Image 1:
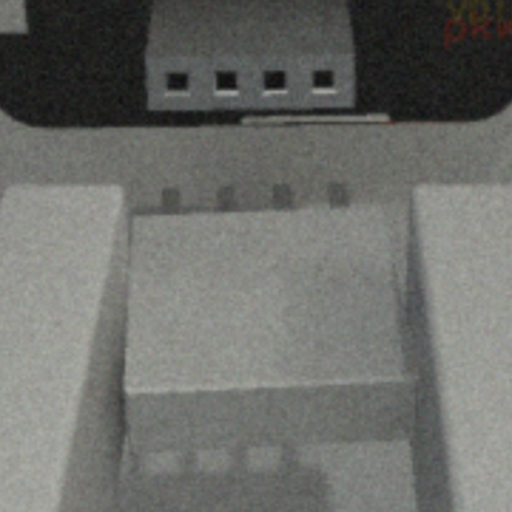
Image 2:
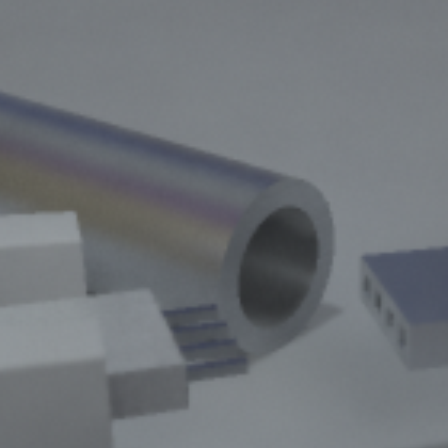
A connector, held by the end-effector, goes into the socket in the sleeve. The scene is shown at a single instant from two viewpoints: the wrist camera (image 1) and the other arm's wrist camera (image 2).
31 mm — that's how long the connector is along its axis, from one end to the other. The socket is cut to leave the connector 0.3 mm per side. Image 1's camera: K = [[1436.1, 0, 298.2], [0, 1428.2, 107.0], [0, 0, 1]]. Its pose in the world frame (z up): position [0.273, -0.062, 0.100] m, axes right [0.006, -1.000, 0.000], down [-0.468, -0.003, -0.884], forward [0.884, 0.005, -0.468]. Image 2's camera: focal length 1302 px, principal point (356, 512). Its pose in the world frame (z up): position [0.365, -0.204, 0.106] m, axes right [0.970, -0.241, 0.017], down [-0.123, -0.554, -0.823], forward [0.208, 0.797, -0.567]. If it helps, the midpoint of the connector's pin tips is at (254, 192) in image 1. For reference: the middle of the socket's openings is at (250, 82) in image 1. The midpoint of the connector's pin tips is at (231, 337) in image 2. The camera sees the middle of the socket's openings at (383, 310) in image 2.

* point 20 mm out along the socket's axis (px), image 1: (250, 181)
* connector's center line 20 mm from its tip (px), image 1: (265, 323)
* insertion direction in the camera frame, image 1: [-0.03, -0.47, 0.88]
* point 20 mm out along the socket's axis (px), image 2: (231, 327)
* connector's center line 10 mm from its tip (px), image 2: (152, 348)
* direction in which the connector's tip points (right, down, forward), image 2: [0.95, -0.17, 0.27]
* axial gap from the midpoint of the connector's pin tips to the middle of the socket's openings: 20 mm
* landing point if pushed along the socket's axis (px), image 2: (383, 320)
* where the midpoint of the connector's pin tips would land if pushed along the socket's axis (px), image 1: (253, 92)
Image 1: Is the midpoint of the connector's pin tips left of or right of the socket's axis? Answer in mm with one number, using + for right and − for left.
0
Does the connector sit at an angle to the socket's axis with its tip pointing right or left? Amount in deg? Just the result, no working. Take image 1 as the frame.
2° left
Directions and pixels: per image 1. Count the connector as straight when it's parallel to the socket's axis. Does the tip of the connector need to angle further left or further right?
Further right
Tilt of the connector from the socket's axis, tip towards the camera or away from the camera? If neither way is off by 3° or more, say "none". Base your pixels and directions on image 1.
none
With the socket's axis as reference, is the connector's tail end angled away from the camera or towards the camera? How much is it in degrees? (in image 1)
0°
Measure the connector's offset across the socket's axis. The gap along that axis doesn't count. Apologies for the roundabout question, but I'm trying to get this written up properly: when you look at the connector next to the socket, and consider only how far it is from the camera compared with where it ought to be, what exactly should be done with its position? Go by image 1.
Move it closer to the camera
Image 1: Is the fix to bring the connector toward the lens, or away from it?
Toward the lens, 1 mm.
